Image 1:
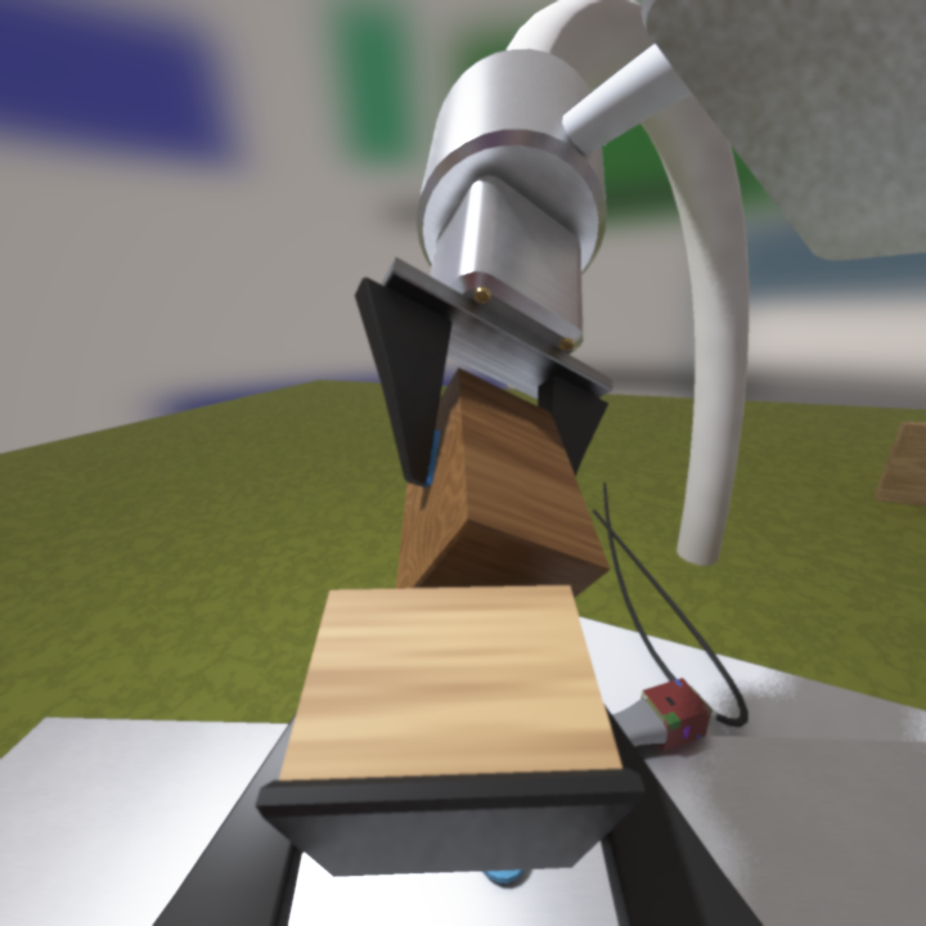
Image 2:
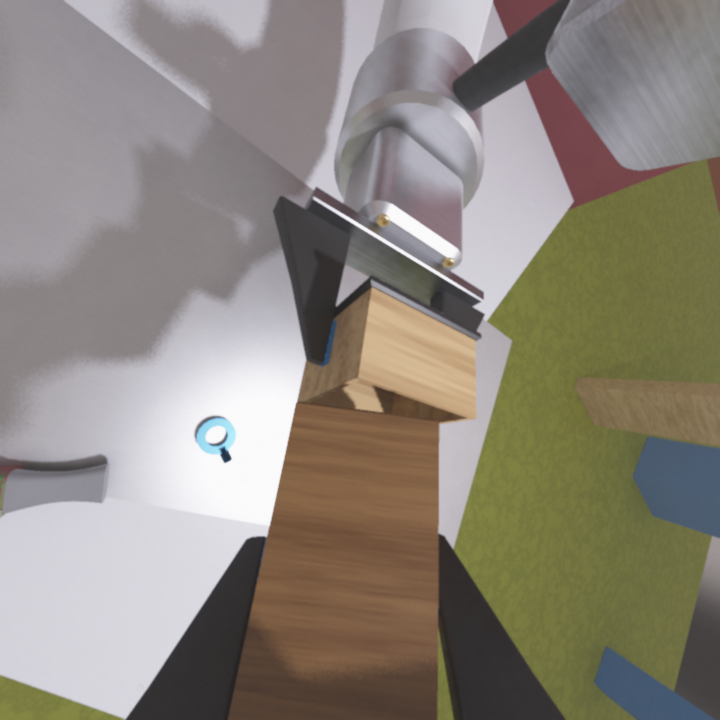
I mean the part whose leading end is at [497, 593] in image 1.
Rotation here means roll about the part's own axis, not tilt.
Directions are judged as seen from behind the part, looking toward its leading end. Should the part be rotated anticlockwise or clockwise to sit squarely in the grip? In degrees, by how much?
anticlockwise, 2°

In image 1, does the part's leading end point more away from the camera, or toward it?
toward
